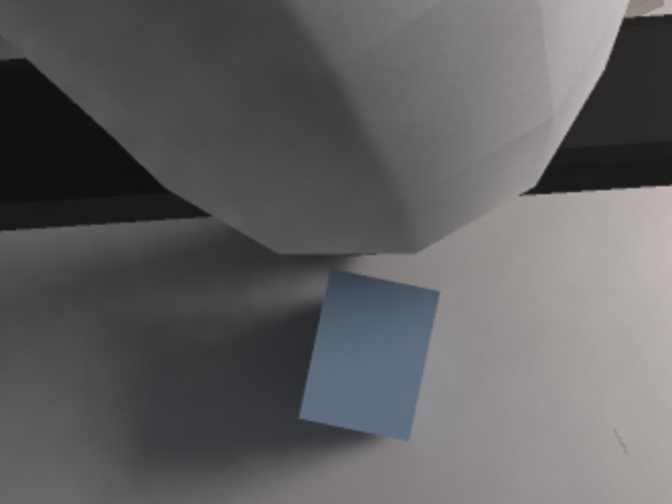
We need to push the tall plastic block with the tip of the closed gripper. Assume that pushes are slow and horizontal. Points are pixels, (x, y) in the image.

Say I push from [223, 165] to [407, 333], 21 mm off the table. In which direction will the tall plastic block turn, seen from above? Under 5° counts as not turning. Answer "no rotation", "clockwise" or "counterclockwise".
clockwise
